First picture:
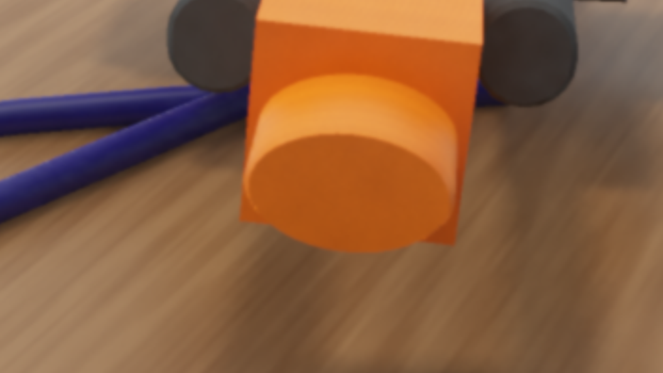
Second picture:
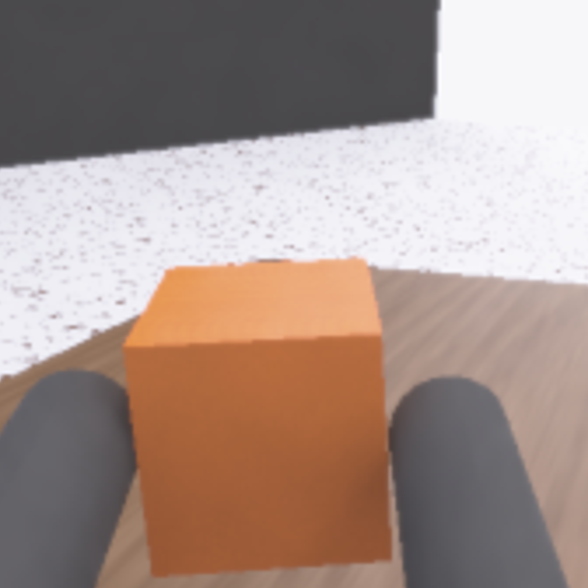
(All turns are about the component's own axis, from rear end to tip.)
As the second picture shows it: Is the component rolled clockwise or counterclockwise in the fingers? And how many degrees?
counterclockwise, 4 deg
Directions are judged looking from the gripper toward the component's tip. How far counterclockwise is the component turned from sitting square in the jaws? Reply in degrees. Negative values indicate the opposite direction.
4
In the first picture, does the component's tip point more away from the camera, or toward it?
toward
